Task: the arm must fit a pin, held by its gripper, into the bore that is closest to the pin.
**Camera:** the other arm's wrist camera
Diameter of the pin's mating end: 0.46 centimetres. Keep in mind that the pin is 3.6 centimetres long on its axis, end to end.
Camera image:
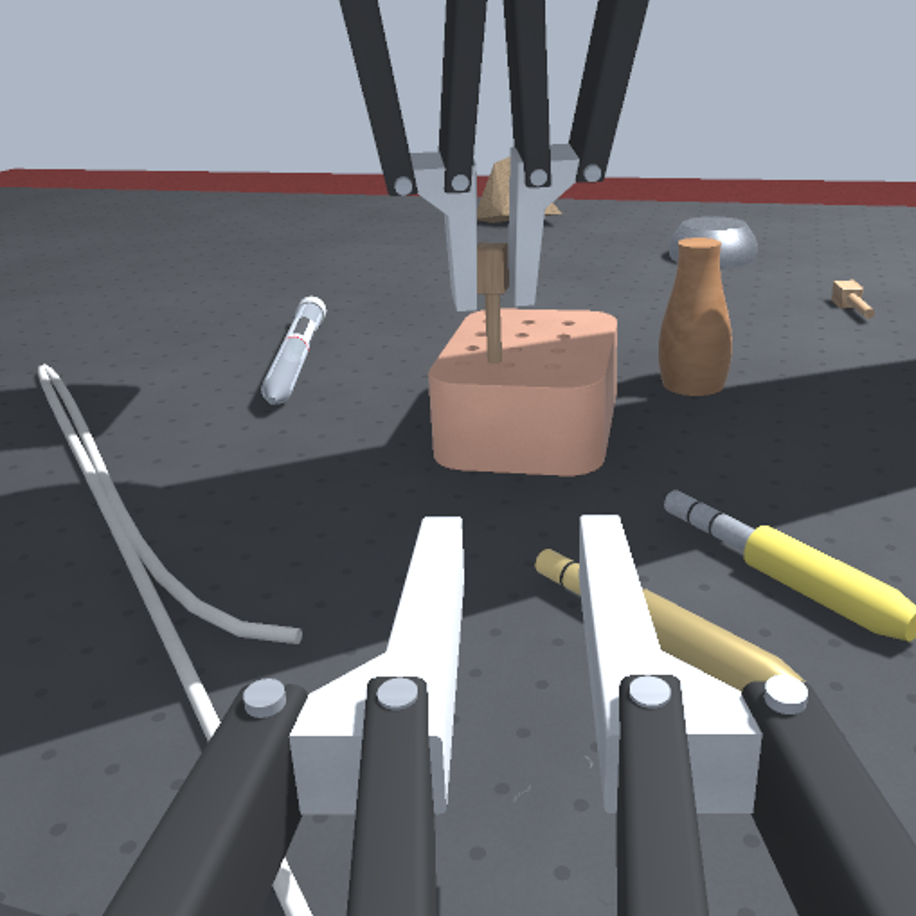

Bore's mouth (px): (507, 364)
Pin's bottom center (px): (494, 360)
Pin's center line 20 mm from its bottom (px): (492, 298)
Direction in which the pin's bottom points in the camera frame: [0.04, 0.93, 0.37]
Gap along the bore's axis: 1.9 mm
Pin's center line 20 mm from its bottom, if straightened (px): (492, 298)
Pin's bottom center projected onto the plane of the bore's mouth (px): (495, 366)

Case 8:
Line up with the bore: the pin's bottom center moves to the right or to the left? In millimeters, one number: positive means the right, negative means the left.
3.8

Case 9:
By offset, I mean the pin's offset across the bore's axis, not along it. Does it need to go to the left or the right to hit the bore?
right

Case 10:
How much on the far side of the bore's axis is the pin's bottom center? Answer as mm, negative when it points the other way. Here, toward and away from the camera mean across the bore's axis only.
-1.0

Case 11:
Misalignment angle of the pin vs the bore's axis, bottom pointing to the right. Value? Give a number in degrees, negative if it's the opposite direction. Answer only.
0
